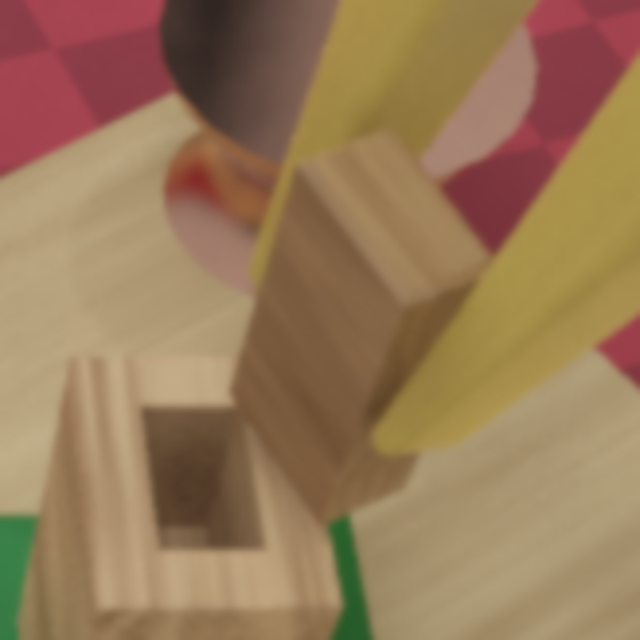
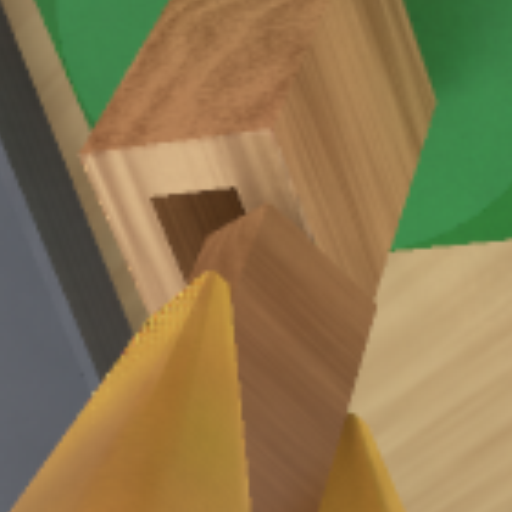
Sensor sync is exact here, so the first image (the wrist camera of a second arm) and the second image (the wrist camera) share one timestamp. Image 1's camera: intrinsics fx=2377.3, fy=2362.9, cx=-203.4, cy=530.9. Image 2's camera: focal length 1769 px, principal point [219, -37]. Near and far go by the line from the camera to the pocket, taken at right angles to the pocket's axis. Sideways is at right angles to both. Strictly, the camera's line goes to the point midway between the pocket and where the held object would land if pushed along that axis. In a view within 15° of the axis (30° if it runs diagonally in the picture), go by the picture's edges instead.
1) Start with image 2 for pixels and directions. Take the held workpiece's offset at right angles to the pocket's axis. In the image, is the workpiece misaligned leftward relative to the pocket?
No

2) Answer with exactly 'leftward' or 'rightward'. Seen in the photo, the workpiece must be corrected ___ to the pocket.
leftward

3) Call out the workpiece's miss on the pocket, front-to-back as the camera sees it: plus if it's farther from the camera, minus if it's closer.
-7.1 mm

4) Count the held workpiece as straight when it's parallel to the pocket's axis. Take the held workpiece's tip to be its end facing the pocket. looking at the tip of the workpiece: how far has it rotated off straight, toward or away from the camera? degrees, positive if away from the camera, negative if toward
-4°

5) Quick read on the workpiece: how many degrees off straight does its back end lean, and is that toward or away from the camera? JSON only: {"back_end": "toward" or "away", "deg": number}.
{"back_end": "away", "deg": 4}

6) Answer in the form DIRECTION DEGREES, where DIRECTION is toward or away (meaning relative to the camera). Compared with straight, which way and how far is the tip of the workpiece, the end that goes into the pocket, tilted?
toward 4

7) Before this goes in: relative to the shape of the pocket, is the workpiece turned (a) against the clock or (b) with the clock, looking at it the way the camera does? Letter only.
a

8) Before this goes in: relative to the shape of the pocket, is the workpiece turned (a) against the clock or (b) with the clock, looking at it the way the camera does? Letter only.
a
